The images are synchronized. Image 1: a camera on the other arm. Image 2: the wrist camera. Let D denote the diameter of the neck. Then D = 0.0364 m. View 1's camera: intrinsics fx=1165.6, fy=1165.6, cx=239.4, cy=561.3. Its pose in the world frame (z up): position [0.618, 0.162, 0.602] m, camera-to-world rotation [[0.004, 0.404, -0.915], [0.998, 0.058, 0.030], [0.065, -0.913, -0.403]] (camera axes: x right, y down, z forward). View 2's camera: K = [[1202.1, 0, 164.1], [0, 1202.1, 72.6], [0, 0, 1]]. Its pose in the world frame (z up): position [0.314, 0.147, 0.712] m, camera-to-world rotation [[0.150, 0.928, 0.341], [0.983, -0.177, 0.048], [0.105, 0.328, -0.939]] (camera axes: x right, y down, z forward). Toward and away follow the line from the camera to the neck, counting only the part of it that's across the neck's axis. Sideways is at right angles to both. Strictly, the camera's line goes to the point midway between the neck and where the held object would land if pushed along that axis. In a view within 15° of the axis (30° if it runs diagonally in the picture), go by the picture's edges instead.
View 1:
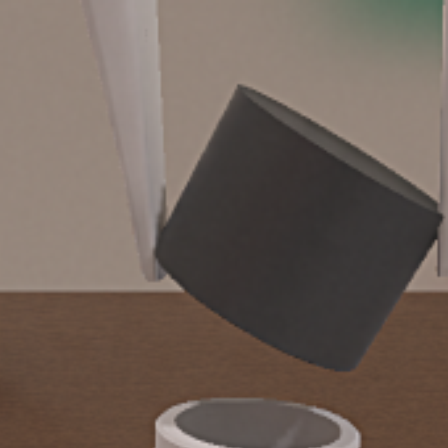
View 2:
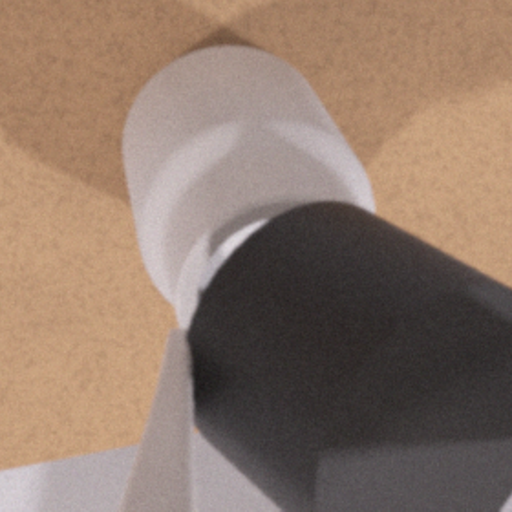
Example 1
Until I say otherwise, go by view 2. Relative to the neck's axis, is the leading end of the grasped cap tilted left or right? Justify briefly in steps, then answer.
Leading end at [297, 331]
20 mm back along its center line: [390, 397]
If it were straight, that would be at [329, 412]
The difference has a component of 62.0 px right
At about 7.57 px/mm, that's 62.0 / 7.57 = 8.2 mm
Its rear end leans asin(8.2 / 20) = 24° that way, so its leading end points left
Answer: Left
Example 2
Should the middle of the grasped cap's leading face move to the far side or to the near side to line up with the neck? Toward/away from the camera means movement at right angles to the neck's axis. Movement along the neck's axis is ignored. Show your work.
View 2: leading end at [297, 331], neck at [286, 297]
View 1: leading end at [256, 307], neck at [258, 425]
Let g be the gap along the axis, d the offset away from view 2's camera, and s the offset to the right in view 2
s ≈ -0.2 mm
In view 2 it looks 5.1 mm out along the axis: 0.53 g + 0.85 d = 5.1
In view 1 it looks 20.5 mm out along the axis: 0.96 g - 0.28 d + 0.07 s = 20.5
Solving: g = 19.6 mm, d = -6.2 mm
Answer: Far side
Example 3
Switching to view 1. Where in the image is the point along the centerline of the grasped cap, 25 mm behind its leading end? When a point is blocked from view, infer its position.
[330, 177]
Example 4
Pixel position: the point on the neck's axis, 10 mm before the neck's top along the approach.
[262, 370]
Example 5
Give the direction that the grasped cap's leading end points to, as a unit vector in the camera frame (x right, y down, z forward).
[-0.49, 0.78, 0.40]
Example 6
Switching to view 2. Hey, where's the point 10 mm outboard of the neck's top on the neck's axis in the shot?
[299, 330]
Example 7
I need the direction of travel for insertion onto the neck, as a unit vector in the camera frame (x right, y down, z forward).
[-0.11, -0.33, 0.94]
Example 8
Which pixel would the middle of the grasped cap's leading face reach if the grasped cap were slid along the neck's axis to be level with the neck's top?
[272, 267]
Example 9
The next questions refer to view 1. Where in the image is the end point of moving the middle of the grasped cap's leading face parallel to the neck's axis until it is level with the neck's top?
[249, 414]
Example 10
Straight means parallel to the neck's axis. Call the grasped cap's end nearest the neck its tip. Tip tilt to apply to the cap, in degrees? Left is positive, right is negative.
-26°
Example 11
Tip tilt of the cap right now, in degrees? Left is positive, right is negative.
+26°
